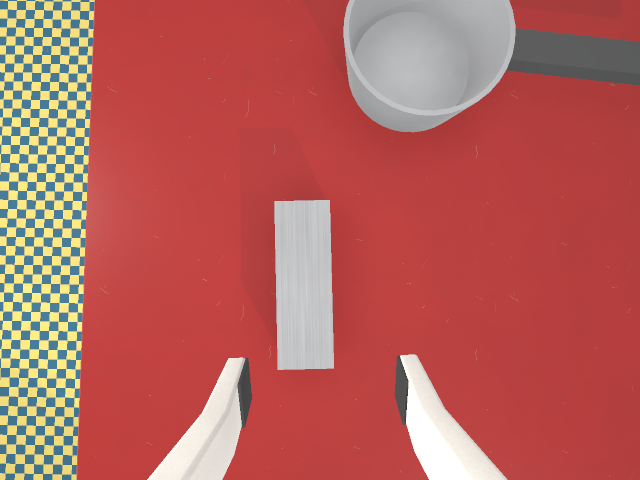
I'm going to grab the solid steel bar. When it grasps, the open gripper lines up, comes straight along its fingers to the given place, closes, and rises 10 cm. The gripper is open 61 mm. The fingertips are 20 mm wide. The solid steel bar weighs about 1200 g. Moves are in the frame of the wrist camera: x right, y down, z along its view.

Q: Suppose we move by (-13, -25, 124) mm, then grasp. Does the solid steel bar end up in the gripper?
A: Yes

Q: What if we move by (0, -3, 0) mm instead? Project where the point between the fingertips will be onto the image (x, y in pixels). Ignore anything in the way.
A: (322, 370)

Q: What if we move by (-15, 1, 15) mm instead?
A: (290, 366)

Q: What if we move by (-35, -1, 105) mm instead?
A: (273, 318)

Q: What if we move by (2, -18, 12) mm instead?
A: (326, 326)

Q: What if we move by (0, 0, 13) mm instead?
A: (322, 365)

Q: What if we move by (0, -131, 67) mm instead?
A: (322, 118)

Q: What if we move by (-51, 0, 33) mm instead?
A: (222, 352)
